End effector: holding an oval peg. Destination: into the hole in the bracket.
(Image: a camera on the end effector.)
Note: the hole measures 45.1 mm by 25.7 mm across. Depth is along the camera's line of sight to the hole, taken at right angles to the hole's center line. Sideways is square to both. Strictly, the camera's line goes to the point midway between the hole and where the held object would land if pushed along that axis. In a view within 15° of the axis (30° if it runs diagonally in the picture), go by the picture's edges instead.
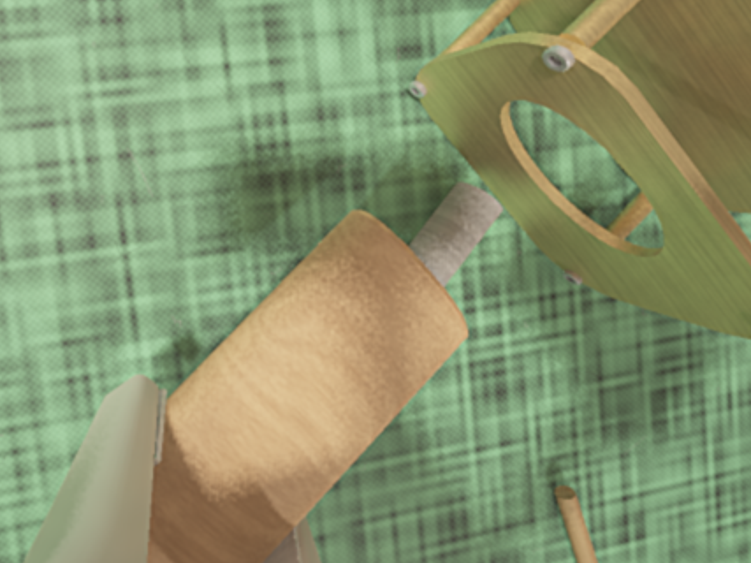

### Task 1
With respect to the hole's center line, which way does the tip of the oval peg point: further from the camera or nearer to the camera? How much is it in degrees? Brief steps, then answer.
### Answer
If it were straight, the oval peg would be seen about 78° from end-on
It's seen about 76° from end-on
Its rear end leans 78 - 76 = 2° nearer to the camera, so its tip points further from the camera
Answer: further, 2°
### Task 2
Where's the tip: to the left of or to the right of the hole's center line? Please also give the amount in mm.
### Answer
left, 10.1 mm
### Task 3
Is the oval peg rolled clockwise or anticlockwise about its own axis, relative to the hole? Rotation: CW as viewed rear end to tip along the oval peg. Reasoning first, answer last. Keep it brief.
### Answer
Across its tip, its midline runs from (364, 212) to (456, 325)
Matched to the hole, that would run from (358, 210) to (464, 329)
So it's rolled about 8° clockwise
Answer: clockwise
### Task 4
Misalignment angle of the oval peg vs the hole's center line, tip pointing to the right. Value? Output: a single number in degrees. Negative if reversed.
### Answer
-2
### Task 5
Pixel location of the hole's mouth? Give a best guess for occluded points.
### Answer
(577, 180)
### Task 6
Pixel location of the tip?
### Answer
(412, 271)
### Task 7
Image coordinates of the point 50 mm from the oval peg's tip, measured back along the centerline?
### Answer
(245, 449)
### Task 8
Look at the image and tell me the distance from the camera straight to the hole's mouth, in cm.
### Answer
13.1 cm
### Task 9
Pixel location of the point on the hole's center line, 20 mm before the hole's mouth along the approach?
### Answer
(512, 246)
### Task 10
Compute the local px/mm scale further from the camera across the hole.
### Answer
2.5
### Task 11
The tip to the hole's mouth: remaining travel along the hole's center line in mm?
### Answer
38.1 mm
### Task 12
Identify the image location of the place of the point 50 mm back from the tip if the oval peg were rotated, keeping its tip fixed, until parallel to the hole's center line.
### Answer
(242, 442)
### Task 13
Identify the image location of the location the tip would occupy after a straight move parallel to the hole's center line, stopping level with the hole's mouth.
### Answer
(535, 148)
